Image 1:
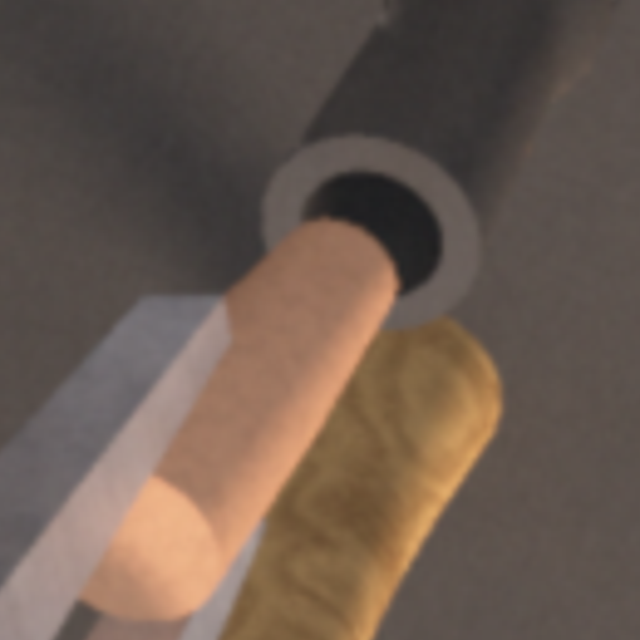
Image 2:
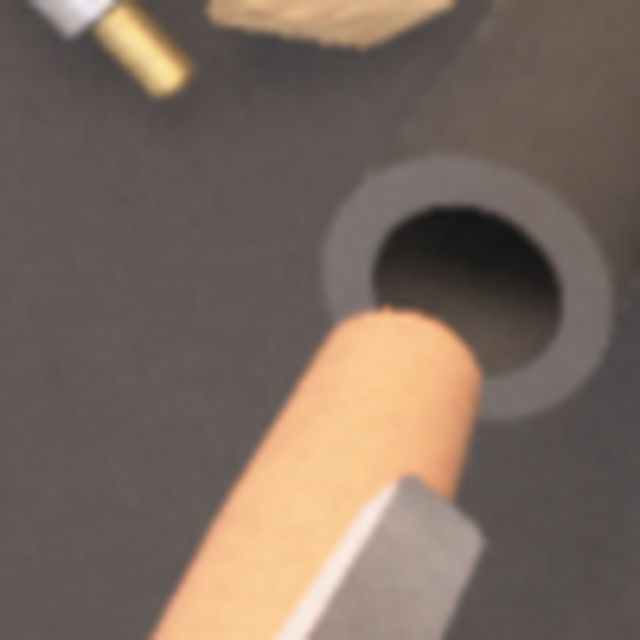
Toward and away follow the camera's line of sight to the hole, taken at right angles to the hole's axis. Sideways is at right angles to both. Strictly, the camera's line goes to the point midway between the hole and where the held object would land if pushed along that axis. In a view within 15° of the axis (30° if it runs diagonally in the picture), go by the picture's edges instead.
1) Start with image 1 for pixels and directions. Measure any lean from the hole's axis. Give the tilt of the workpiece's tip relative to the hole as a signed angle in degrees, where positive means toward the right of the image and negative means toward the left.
+4.9°

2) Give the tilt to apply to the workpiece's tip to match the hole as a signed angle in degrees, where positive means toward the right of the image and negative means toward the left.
-4.9°

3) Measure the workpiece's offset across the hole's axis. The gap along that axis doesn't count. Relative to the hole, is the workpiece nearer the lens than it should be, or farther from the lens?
Nearer

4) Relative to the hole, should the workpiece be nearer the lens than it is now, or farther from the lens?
Farther

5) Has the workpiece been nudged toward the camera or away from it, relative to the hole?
Toward it

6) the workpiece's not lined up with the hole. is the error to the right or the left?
to the left
